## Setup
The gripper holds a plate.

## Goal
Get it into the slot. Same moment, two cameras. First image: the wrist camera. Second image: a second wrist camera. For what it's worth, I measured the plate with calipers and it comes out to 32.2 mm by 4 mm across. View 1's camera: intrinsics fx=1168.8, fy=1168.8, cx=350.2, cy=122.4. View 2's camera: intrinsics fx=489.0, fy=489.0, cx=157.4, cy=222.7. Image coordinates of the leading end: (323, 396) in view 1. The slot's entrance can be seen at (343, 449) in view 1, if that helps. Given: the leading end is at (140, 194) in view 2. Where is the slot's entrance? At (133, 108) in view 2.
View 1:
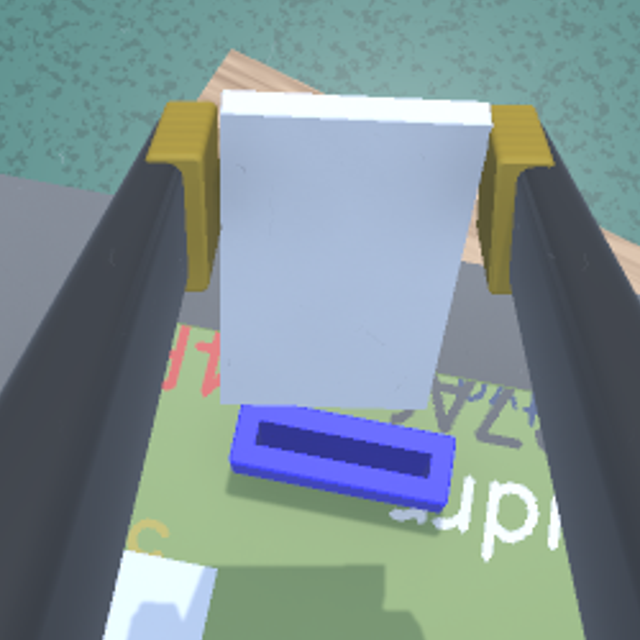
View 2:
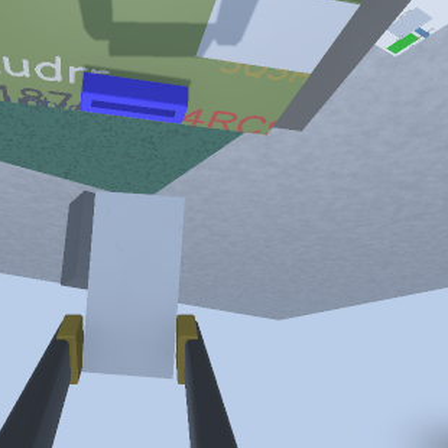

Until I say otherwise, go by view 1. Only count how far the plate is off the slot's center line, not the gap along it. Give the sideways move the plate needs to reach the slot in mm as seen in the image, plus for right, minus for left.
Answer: +4.4 mm
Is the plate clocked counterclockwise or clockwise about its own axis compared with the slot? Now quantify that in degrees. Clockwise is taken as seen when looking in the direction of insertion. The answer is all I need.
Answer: counterclockwise, 10°
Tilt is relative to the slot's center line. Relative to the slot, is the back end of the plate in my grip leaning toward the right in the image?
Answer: Yes
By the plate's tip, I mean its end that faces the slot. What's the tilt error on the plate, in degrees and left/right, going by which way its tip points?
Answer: 2° left
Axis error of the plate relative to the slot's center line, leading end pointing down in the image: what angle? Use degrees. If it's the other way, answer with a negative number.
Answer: 18
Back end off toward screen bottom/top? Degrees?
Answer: Toward screen top, 18°
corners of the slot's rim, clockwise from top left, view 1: (259, 420), (432, 454), (428, 479), (254, 444)
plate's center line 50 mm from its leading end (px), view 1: (348, 187)
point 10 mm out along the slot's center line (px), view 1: (345, 437)
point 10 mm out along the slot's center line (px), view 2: (132, 131)
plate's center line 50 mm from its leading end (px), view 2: (130, 333)
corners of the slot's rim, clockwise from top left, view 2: (91, 99), (176, 111), (173, 117), (91, 106)
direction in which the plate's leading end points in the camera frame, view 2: [0.07, -1.00, 0.07]
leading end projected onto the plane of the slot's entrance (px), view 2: (145, 110)
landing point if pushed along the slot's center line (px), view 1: (319, 444)
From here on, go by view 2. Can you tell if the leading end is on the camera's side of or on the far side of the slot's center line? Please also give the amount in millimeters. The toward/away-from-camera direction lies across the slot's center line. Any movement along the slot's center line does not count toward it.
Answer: far side, 0.5 mm
